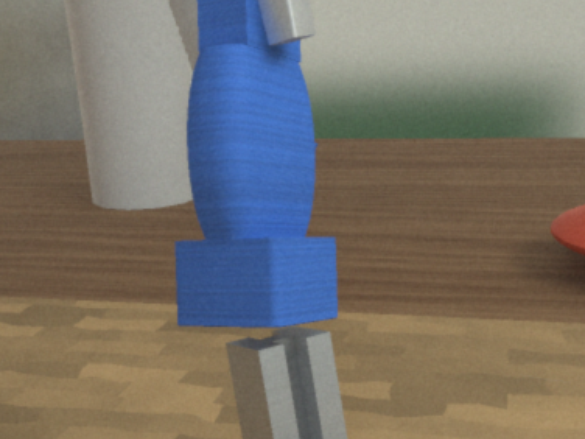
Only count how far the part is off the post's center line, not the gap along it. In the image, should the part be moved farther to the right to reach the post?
Yes
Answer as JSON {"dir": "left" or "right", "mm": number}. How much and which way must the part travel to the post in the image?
{"dir": "right", "mm": 3}
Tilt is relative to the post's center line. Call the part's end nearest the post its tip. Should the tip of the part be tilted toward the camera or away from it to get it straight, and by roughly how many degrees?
Away from the camera, 5°
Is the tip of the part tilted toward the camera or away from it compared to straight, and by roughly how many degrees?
Toward the camera, 5°
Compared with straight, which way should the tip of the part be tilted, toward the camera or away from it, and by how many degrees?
Away from the camera, 5°
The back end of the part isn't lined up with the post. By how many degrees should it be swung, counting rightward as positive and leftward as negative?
-8°
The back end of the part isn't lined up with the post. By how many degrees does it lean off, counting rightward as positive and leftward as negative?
+8°
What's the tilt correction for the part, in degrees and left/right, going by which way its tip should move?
8° right
